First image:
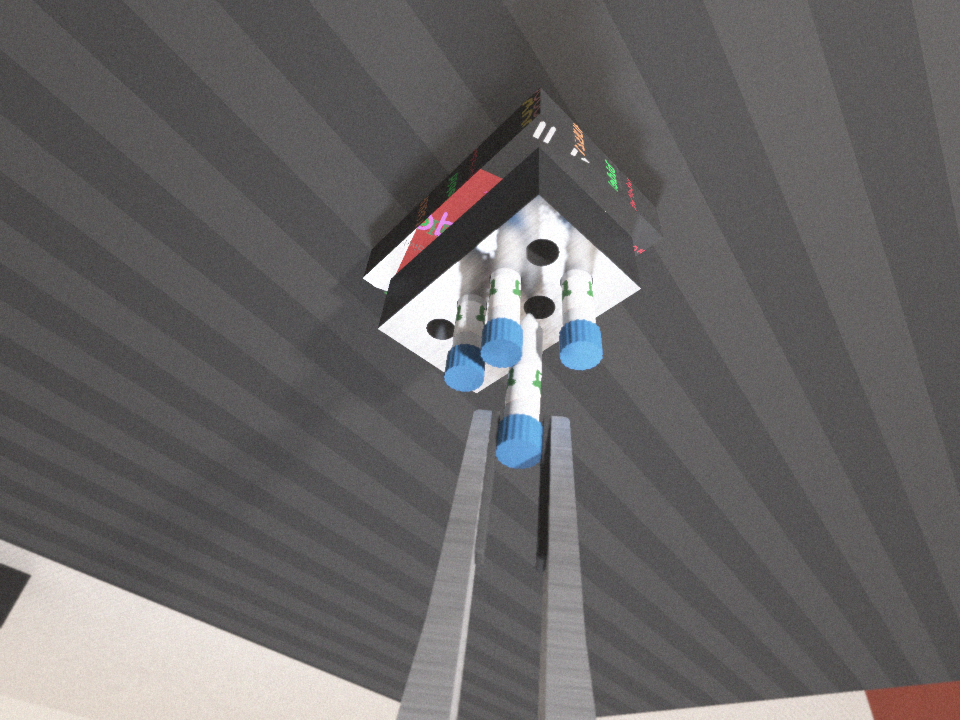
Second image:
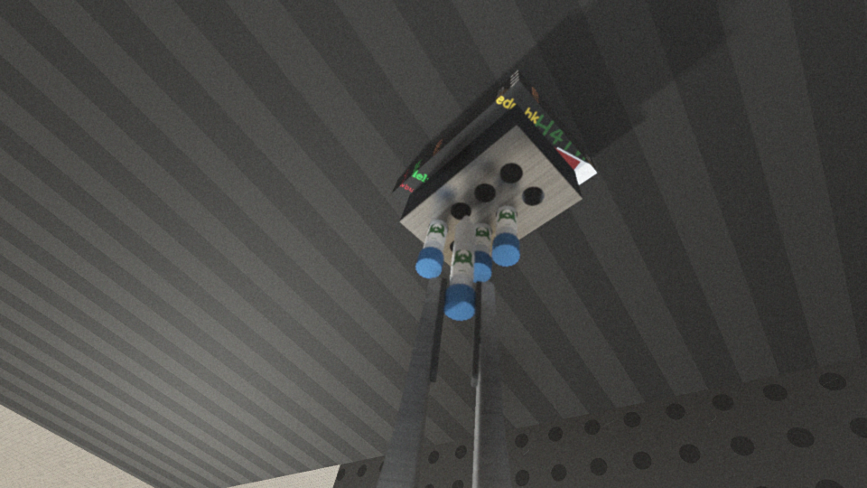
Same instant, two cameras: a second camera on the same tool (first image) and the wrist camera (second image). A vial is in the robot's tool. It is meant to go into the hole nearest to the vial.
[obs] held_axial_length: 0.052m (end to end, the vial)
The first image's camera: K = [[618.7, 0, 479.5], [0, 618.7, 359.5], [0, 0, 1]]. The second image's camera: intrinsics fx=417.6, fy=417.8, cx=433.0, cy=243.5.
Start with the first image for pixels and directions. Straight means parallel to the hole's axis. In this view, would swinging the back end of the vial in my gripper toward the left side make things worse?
Yes
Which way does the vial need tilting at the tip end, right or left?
Left
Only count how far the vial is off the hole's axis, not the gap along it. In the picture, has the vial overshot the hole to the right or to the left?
It has overshot to the left.
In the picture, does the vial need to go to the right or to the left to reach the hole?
It needs to go to the right.
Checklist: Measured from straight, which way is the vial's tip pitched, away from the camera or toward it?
The tip is pitched 5° away from the camera.
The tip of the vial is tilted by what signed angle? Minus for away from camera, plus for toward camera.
-5°
